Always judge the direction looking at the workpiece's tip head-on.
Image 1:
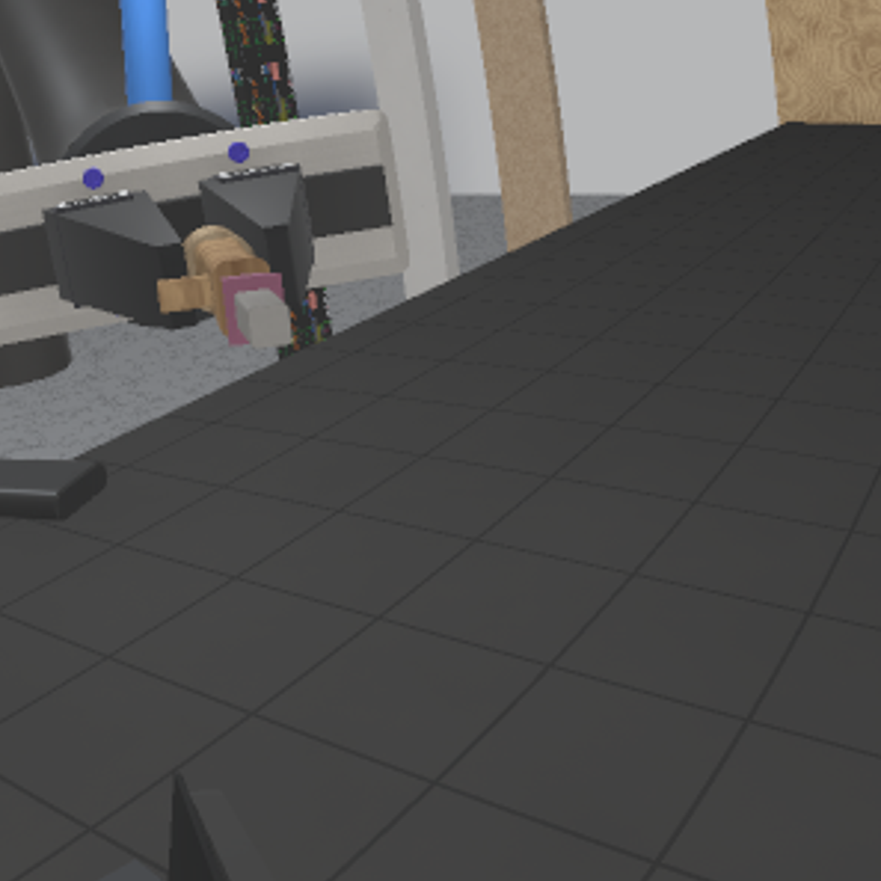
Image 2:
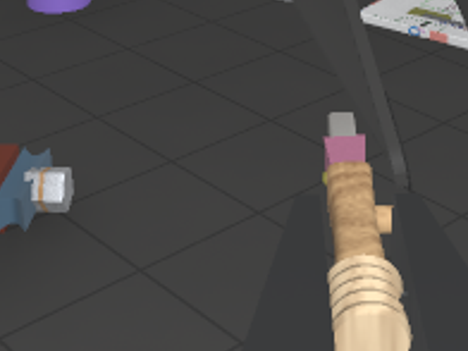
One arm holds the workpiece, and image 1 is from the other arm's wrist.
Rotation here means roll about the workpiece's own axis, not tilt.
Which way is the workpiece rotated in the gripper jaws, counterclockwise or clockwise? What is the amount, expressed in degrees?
3 degrees clockwise
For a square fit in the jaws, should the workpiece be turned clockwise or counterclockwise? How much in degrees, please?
3 degrees counterclockwise
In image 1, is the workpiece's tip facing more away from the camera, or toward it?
Toward
